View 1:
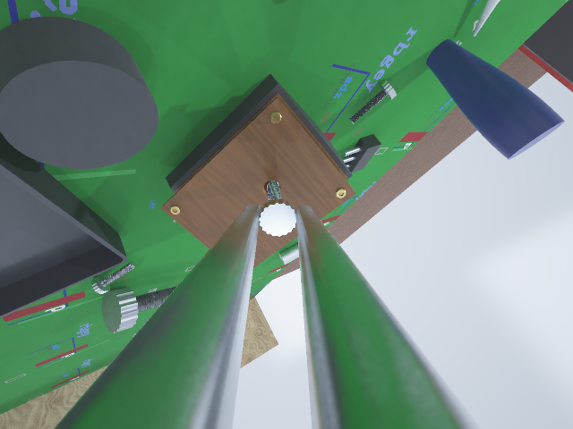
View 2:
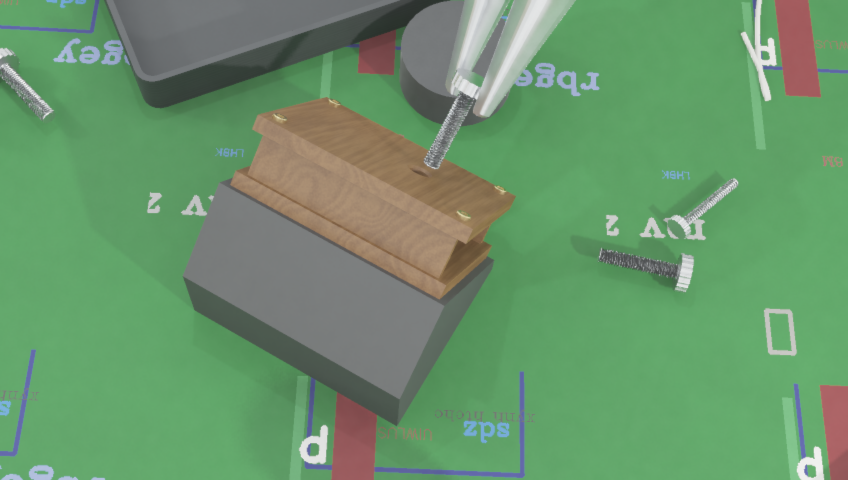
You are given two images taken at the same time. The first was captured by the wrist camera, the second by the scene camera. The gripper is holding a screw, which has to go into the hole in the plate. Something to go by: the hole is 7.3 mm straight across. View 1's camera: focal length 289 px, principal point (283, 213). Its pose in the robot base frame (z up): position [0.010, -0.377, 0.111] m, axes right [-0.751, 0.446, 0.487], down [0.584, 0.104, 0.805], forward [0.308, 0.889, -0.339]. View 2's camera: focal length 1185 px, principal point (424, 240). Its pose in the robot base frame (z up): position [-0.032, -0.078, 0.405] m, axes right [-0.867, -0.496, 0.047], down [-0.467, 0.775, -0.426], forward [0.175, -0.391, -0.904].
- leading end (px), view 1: (273, 186)
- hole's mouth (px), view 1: (271, 188)
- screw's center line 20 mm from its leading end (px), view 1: (275, 204)
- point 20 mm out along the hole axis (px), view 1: (269, 206)
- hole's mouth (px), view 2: (419, 170)
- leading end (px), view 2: (430, 164)
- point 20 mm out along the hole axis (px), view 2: (443, 118)
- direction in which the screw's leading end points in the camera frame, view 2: [-0.44, 0.81, 0.39]
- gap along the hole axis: 3 mm
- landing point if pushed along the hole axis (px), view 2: (426, 173)
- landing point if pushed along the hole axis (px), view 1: (273, 183)
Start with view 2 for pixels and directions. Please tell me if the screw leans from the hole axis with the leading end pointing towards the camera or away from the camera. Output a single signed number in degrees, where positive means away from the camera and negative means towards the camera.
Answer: +4
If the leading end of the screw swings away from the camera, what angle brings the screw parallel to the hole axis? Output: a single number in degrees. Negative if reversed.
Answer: -4
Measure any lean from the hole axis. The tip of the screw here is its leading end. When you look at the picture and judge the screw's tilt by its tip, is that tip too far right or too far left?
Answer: The tip is too far left.
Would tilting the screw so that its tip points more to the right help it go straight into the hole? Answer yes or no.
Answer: yes
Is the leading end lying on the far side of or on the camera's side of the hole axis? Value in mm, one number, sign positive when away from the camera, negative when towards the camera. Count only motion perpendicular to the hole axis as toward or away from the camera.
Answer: +1
